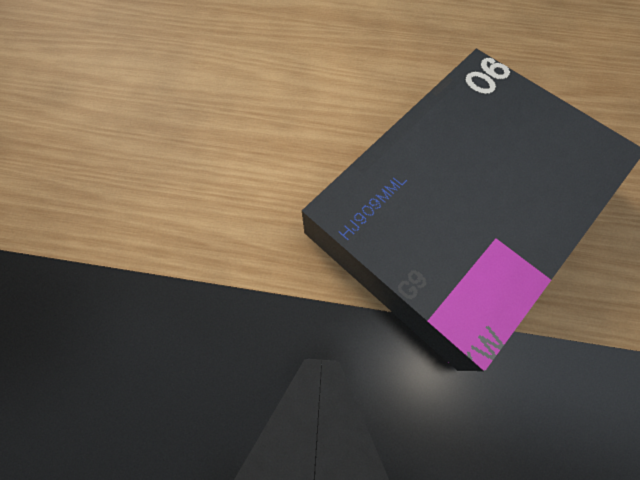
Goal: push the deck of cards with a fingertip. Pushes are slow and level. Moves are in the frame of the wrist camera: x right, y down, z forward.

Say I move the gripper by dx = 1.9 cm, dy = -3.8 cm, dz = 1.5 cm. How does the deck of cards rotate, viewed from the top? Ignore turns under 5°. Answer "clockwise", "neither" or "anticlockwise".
clockwise
